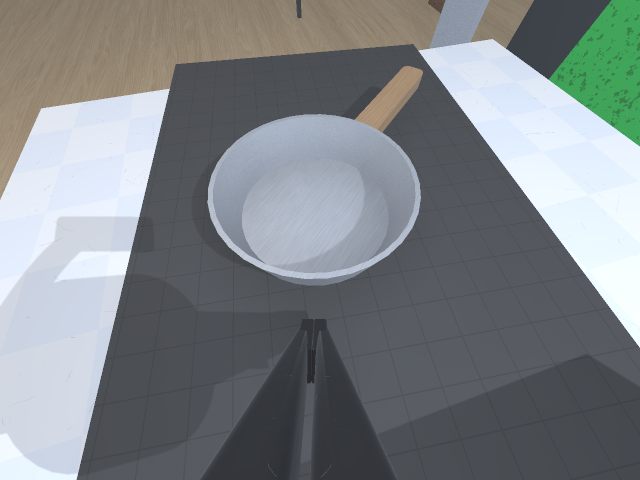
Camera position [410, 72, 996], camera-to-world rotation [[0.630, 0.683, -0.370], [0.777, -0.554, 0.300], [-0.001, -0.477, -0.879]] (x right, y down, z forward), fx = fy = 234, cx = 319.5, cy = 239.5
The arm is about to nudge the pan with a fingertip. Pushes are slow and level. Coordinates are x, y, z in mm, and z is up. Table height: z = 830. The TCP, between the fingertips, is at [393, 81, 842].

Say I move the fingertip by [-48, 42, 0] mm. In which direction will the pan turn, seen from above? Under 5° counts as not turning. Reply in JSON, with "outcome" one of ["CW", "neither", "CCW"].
{"outcome": "neither"}
